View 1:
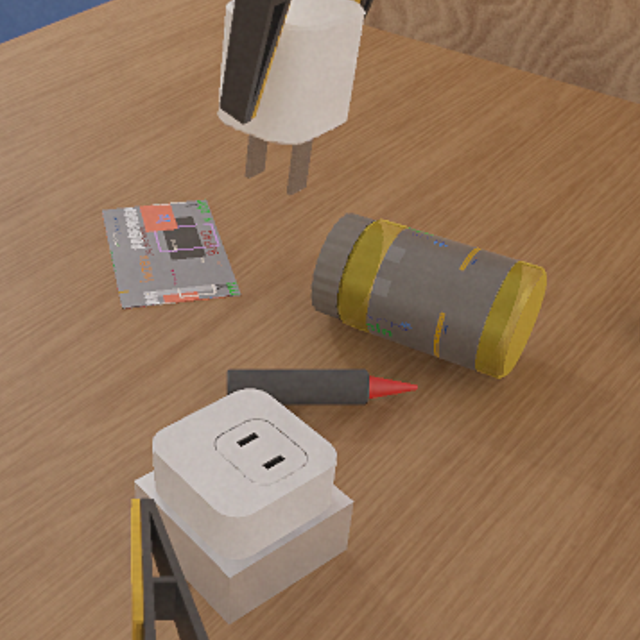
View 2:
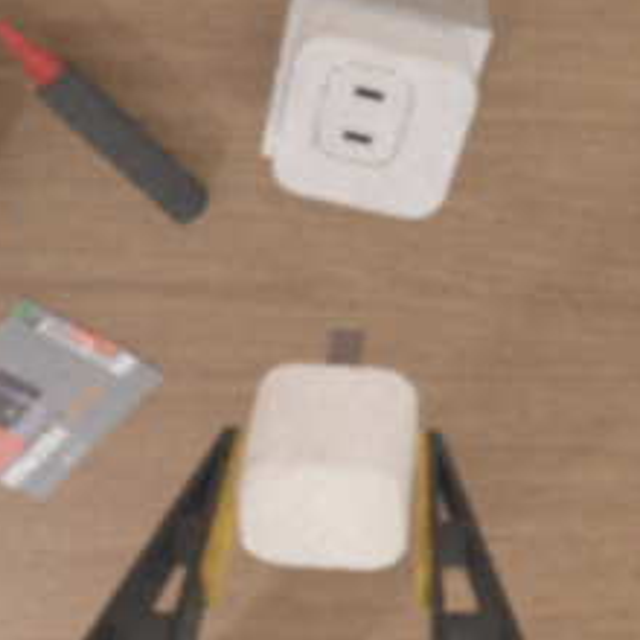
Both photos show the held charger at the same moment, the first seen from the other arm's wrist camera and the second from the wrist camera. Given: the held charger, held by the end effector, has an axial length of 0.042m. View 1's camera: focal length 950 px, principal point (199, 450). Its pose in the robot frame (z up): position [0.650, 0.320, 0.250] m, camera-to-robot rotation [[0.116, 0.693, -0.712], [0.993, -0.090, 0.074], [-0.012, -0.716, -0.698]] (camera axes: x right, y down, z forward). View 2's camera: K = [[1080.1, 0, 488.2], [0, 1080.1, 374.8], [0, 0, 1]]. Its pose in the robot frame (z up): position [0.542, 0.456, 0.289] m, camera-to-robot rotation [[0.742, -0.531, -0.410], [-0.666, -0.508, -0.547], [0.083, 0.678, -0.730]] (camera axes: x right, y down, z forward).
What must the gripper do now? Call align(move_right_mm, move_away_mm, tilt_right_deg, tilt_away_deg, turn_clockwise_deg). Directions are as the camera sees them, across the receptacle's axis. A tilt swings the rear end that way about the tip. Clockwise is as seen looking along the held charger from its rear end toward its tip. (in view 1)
align(-0.6, -2.6, -4, -4, 13)
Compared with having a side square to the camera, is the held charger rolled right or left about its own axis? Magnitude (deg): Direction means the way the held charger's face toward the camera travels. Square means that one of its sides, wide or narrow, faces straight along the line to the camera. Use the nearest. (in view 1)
33° left
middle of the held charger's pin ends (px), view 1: (275, 183)
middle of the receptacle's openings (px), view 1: (260, 450)
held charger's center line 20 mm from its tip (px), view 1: (284, 102)
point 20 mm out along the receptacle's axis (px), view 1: (262, 402)
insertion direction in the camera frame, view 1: [0.01, 0.72, 0.70]
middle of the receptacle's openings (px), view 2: (363, 116)
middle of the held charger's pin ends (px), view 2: (349, 356)
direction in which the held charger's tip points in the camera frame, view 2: [0.01, -0.66, 0.75]
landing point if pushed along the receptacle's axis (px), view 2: (353, 119)
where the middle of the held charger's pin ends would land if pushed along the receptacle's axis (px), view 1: (262, 444)
